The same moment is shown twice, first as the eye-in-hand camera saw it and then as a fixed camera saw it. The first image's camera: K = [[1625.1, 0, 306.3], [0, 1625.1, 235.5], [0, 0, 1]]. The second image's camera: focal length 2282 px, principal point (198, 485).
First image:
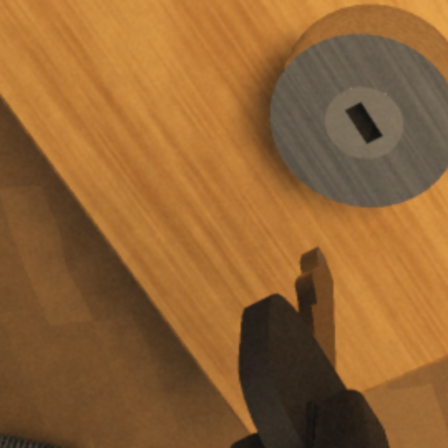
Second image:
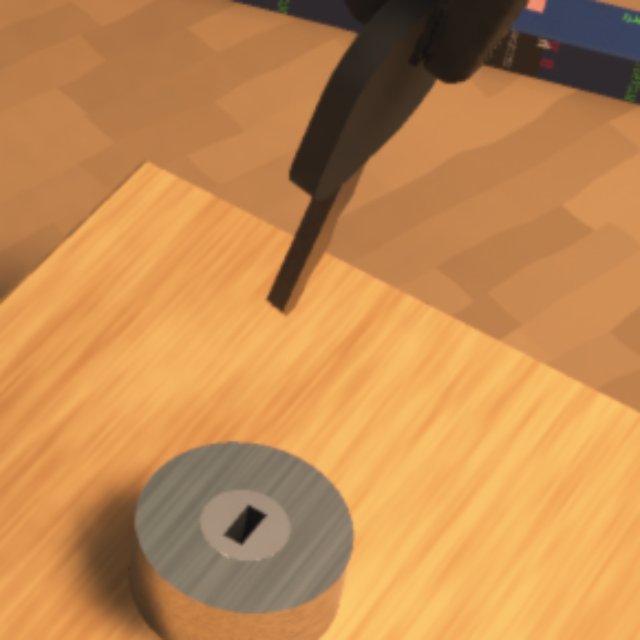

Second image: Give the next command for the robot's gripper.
Tilt the held key's back end 9° to the left and 6° further from the camera, pivoting on its leading end. Roll it 3° anticlockwise, as seen from its back end. Move the held key 0.6 mm nearer to the camera. Then push it straight in.

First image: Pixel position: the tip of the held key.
(313, 255)

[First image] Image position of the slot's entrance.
(364, 123)

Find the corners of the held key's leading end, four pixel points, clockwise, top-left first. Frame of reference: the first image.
(301, 254), (318, 245), (325, 256), (308, 265)

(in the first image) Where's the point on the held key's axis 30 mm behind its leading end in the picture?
(314, 370)

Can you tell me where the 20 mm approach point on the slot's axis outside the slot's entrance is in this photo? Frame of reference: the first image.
(343, 183)

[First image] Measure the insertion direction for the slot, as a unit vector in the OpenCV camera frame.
[0.17, -0.49, 0.86]

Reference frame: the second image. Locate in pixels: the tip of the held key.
(281, 306)

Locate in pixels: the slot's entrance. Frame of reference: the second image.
(245, 525)

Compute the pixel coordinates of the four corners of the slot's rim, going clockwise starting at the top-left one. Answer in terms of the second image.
(248, 504), (267, 515), (241, 545), (222, 535)

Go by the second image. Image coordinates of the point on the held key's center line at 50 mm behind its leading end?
(414, 19)

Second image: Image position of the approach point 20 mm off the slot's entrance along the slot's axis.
(263, 426)

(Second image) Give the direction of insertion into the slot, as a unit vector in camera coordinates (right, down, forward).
[-0.10, 0.64, 0.76]

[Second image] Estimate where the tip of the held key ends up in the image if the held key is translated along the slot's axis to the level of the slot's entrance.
(242, 520)

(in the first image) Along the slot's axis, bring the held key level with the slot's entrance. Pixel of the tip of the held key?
(358, 122)
